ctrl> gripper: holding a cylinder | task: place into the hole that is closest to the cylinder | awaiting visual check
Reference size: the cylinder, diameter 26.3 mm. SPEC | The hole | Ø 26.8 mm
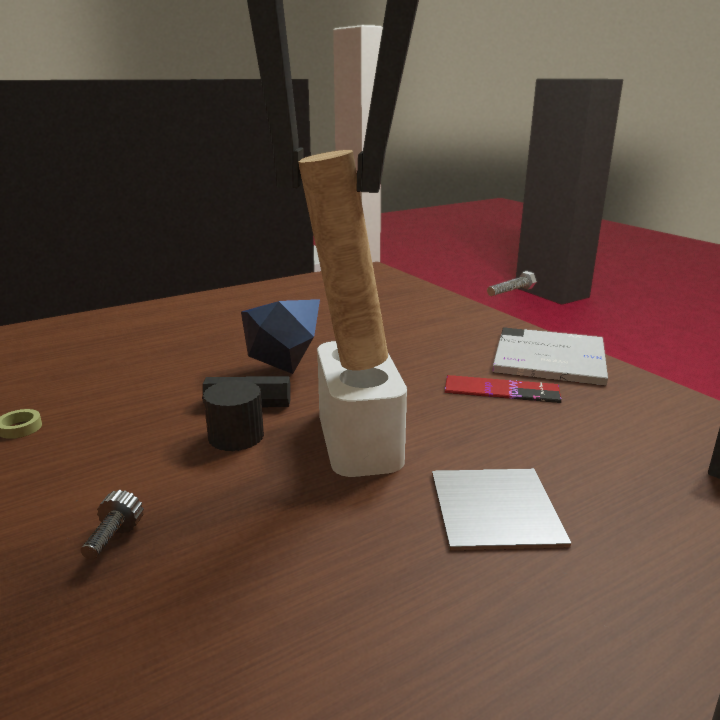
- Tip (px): (364, 359)
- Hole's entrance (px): (363, 376)
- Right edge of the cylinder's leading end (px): (388, 355)
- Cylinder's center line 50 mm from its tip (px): (347, 271)
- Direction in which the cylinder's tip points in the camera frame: [0.17, 0.89, 0.42]
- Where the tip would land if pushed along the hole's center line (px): (364, 375)
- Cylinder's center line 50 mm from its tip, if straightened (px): (364, 269)
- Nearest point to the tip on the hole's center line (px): (363, 360)
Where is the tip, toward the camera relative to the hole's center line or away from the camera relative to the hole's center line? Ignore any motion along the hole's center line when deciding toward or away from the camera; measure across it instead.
Away
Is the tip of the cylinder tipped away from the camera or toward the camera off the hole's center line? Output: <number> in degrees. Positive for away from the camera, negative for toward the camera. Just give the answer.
1
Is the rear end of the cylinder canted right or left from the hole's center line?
Left
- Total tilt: 10°
